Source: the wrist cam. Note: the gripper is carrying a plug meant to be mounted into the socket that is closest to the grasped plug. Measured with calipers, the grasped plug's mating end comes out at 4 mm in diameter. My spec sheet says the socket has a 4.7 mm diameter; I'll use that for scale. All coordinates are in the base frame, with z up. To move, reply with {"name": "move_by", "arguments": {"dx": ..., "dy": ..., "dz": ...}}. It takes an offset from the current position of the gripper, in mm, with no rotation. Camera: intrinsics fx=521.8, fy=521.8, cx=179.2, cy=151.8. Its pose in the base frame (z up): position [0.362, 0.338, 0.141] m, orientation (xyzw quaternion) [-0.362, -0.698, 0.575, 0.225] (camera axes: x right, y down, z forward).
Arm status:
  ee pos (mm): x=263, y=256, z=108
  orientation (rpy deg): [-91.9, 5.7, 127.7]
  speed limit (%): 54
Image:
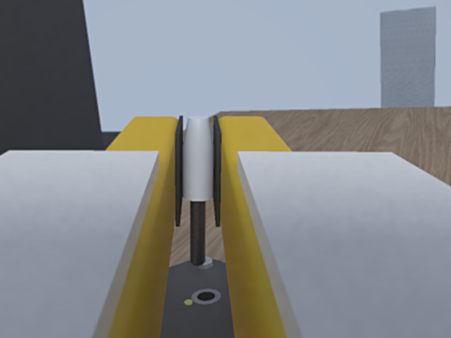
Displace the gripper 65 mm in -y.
{"name": "move_by", "arguments": {"dx": 0, "dy": -65, "dz": 0}}

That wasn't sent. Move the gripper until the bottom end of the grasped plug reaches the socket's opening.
{"name": "move_by", "arguments": {"dx": 1, "dy": 3, "dz": -8}}

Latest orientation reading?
[-91.9, 5.7, 127.7]
